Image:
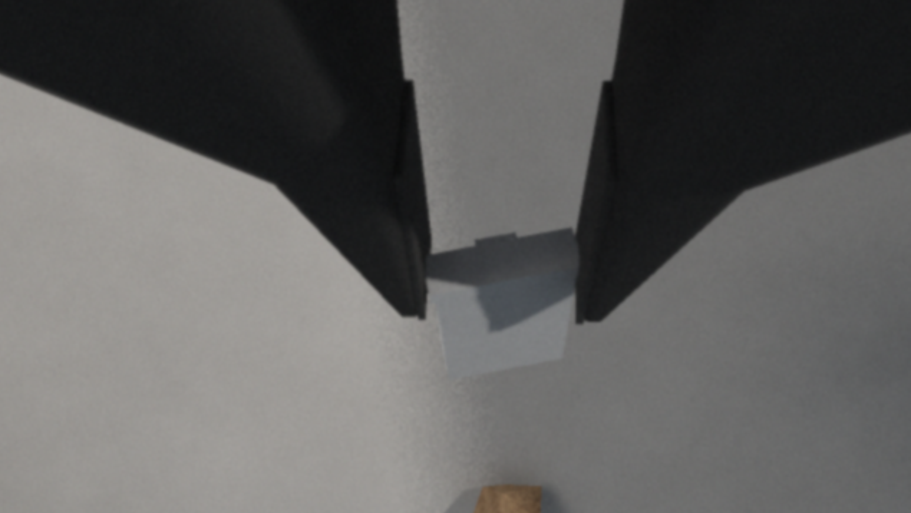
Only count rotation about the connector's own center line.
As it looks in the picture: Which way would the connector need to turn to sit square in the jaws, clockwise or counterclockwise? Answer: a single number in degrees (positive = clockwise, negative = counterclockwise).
14

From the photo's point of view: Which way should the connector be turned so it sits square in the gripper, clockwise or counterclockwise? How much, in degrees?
14° clockwise
